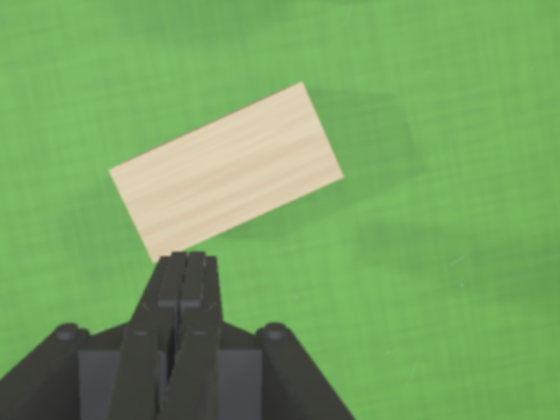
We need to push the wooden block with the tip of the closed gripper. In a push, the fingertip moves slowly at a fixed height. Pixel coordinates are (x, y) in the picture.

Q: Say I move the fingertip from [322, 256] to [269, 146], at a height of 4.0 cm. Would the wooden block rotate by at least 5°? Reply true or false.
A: true
